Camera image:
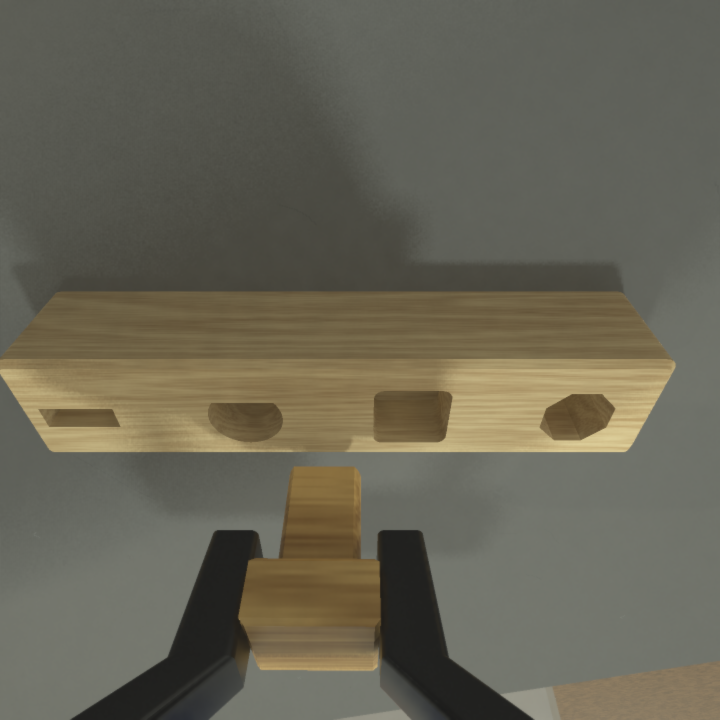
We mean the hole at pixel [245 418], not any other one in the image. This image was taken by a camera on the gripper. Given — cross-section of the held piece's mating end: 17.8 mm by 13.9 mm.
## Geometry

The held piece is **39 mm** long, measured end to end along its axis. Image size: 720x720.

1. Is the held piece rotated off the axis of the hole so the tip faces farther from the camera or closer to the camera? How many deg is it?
closer, 1°
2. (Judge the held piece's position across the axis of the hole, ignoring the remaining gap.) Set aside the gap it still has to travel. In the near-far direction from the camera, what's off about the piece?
It's too far from the camera.
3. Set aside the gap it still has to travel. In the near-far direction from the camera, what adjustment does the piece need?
Move it nearer the camera.
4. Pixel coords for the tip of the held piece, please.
(325, 478)
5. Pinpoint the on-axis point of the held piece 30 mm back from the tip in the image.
(316, 603)
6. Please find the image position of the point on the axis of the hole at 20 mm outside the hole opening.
(229, 485)
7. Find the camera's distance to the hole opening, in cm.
12.7 cm
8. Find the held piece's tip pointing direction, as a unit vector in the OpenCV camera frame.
[0.01, -0.66, 0.75]
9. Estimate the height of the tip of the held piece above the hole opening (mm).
10.5 mm
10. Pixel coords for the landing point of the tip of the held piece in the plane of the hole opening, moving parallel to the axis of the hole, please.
(327, 445)
